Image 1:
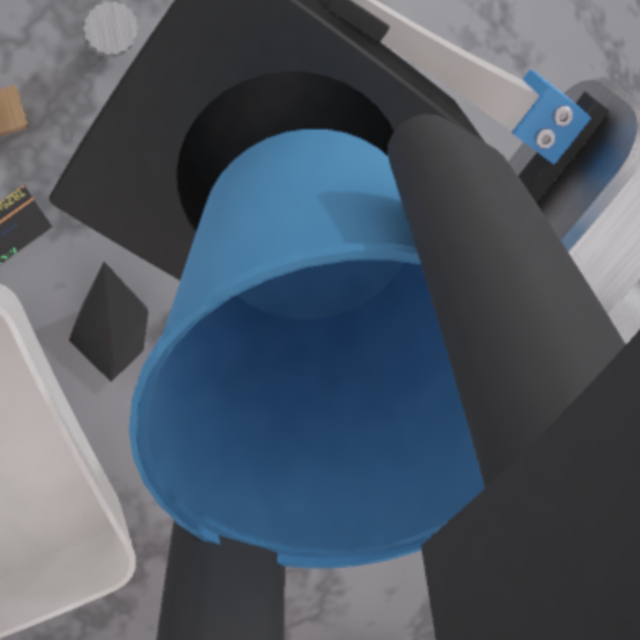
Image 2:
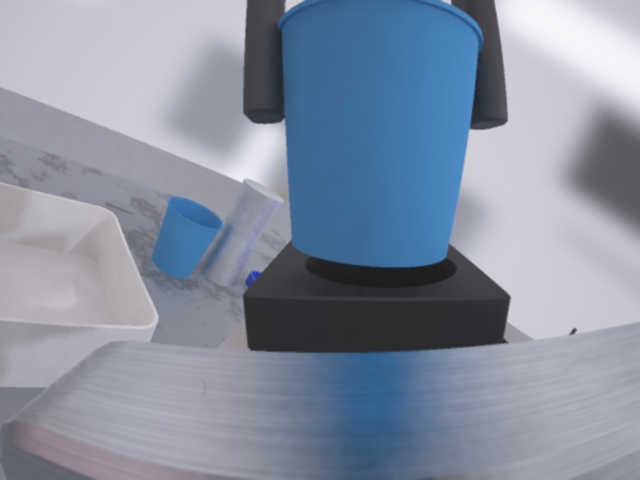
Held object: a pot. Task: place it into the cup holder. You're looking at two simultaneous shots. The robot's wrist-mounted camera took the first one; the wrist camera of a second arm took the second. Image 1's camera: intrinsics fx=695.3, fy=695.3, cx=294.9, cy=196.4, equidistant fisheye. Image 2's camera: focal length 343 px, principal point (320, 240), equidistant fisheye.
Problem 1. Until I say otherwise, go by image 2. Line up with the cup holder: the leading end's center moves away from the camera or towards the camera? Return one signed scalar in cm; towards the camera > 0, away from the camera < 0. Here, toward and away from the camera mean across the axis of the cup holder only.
-0.95

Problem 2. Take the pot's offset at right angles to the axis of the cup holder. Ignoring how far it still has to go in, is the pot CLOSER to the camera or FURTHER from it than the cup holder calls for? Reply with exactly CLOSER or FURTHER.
CLOSER

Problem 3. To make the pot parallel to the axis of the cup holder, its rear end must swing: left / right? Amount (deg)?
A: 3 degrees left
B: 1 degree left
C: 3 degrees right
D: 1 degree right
A

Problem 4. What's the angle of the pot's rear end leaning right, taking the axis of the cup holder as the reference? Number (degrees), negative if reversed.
3
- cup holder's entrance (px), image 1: (290, 181)
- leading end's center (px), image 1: (310, 231)
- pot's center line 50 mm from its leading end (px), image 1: (336, 360)
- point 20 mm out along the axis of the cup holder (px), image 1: (294, 221)
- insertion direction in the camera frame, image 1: [-0.04, -0.46, 0.89]
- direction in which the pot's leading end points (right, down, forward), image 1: [-0.07, -0.42, 0.91]
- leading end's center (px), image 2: (369, 245)
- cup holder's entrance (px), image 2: (380, 262)
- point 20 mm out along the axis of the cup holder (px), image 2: (382, 208)
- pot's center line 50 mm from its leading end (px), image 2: (378, 95)
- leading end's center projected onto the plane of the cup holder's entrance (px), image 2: (368, 269)
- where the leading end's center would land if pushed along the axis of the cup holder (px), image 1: (308, 214)
